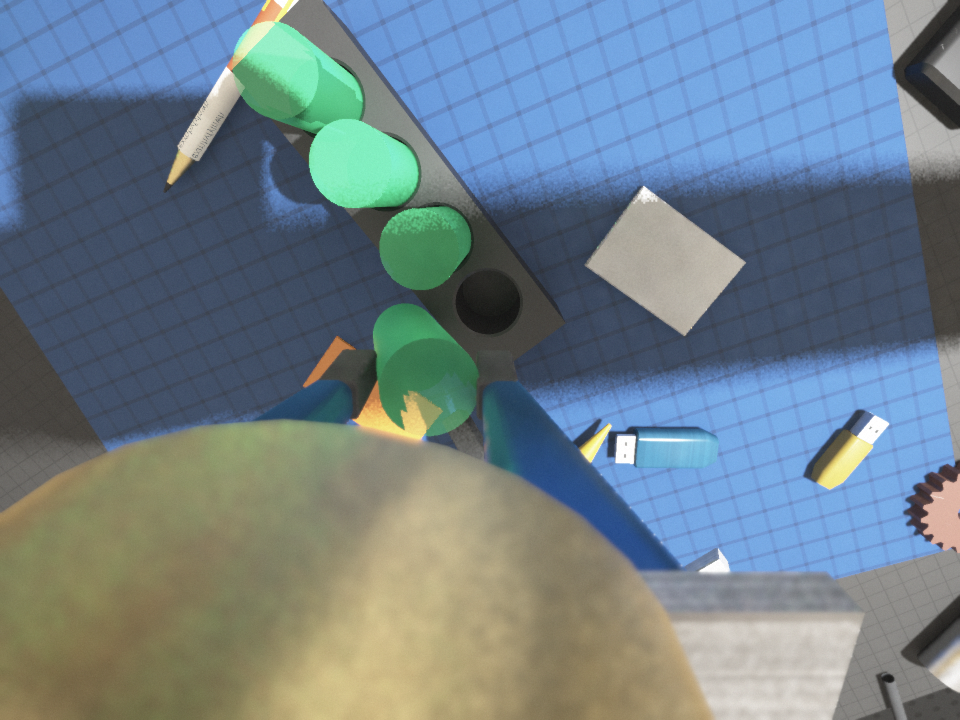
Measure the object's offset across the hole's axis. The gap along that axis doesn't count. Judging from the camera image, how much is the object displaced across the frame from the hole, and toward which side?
30.0 mm toward the left
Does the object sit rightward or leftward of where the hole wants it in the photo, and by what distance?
Leftward, 30.0 mm
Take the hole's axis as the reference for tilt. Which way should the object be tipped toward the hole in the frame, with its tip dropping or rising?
rising
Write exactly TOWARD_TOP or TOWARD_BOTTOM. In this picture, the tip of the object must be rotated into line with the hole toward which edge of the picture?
TOWARD_TOP
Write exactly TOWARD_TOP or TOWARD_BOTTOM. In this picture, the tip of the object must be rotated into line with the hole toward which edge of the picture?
TOWARD_TOP
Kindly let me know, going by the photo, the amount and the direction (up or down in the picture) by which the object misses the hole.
Down, 10.0 mm
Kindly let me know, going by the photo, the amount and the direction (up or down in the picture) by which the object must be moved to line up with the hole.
Up, 10.0 mm
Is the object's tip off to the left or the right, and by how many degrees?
The left, 16°
